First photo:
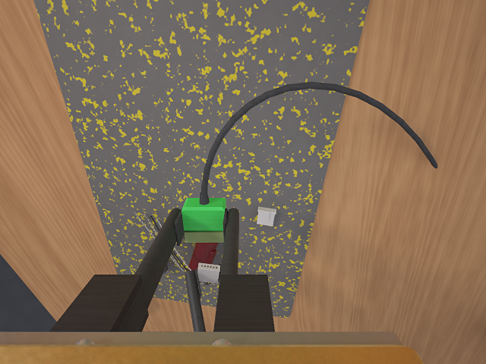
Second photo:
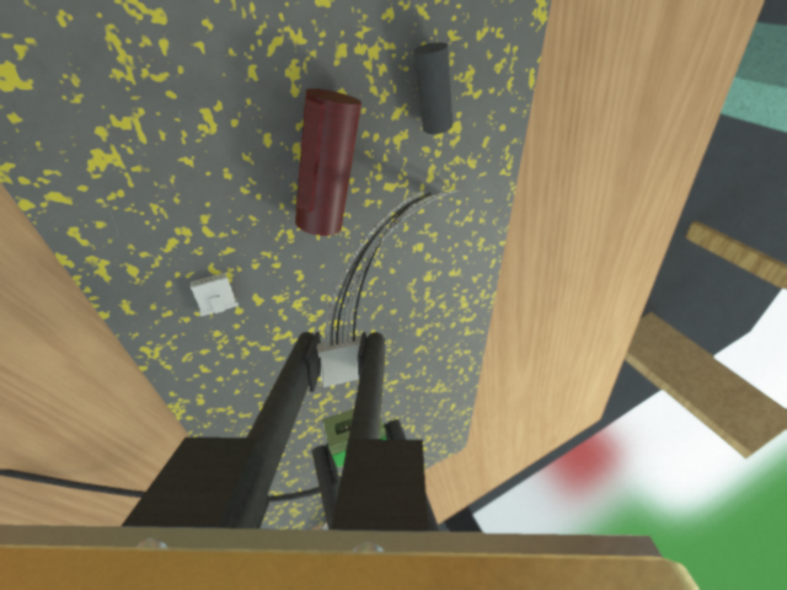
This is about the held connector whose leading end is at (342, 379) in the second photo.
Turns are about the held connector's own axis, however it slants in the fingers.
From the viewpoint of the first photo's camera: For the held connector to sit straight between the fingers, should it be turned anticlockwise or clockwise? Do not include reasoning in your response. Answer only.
anticlockwise

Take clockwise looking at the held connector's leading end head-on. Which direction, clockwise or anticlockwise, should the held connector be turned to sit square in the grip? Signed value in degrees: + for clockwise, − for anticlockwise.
-21

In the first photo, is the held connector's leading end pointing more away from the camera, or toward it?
toward

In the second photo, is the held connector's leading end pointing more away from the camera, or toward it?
away
